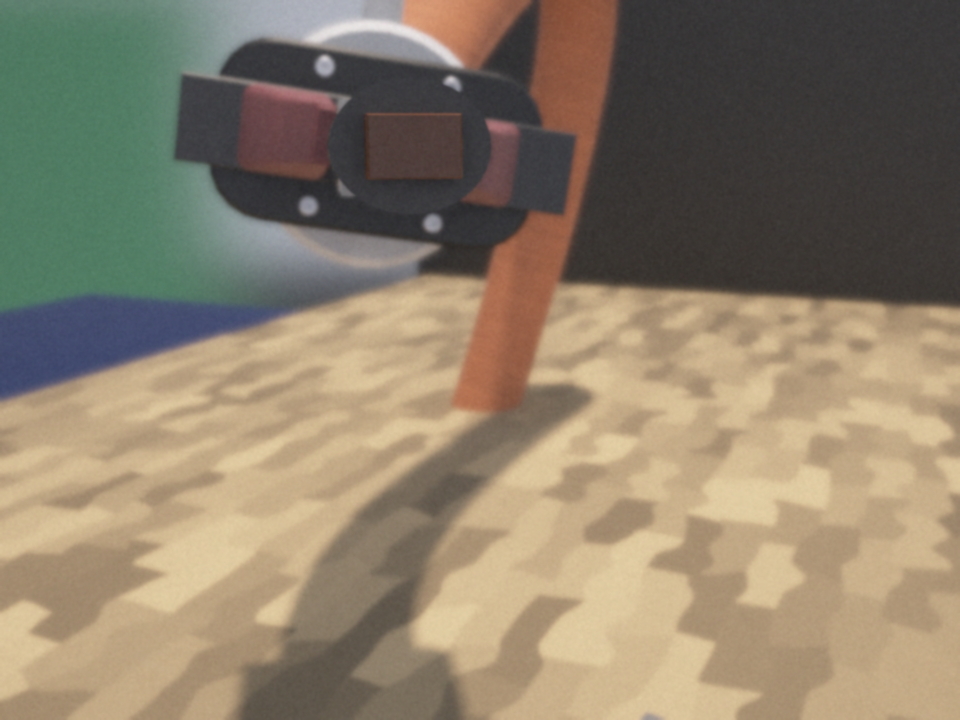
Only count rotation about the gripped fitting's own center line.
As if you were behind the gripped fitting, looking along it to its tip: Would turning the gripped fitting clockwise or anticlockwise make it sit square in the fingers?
Anticlockwise
